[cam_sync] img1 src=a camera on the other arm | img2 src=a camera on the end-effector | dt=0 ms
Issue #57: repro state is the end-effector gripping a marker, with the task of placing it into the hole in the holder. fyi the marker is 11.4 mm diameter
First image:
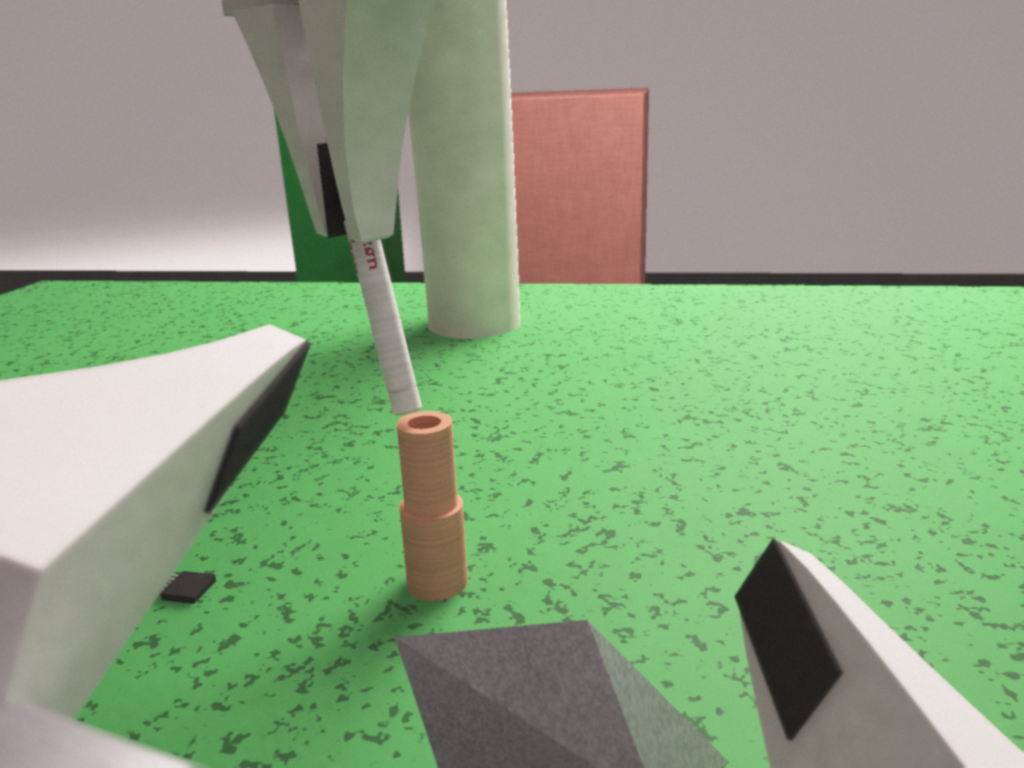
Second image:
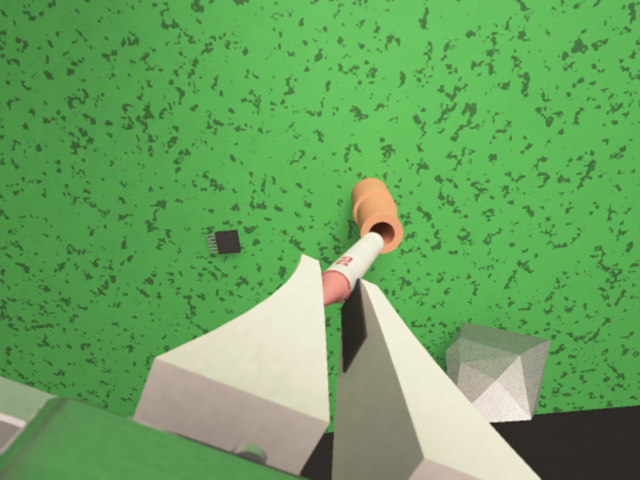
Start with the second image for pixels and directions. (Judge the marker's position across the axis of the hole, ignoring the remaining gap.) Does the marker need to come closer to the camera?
Yes.
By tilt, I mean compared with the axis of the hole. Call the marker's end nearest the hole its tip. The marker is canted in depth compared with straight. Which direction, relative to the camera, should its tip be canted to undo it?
Toward the camera
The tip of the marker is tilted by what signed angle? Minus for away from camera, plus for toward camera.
-14.2°
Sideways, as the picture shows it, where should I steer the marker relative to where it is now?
Further right
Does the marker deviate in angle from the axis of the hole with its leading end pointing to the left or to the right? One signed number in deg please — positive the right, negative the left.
+11.4
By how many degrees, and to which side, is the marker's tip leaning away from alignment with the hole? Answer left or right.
11.4 degrees, right
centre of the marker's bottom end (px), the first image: (407, 412)
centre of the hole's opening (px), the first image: (424, 422)
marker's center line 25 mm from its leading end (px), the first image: (391, 348)
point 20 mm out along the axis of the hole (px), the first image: (420, 373)
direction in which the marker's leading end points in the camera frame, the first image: [0.23, 0.97, 0.11]
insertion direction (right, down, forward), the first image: [0.04, 0.93, 0.36]
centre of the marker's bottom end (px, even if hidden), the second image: (372, 243)
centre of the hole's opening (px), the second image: (381, 234)
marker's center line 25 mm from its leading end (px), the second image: (362, 254)
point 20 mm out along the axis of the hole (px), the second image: (386, 249)
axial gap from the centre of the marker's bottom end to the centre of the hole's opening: 4.9 mm
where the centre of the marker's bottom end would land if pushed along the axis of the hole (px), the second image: (371, 239)
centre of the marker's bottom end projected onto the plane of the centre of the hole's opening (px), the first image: (408, 424)
